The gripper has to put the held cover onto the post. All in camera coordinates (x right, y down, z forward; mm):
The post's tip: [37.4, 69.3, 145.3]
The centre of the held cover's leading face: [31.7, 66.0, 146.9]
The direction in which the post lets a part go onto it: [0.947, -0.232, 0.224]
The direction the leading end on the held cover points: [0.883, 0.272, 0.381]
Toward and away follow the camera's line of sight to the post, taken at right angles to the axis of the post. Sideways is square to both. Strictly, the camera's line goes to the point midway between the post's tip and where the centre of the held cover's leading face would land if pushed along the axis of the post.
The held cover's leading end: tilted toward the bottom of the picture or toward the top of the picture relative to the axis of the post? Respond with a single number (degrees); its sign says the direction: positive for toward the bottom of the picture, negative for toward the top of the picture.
+19

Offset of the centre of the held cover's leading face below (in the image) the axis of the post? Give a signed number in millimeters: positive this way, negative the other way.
-5.3

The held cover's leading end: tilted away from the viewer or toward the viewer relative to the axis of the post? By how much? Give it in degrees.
away, 25°
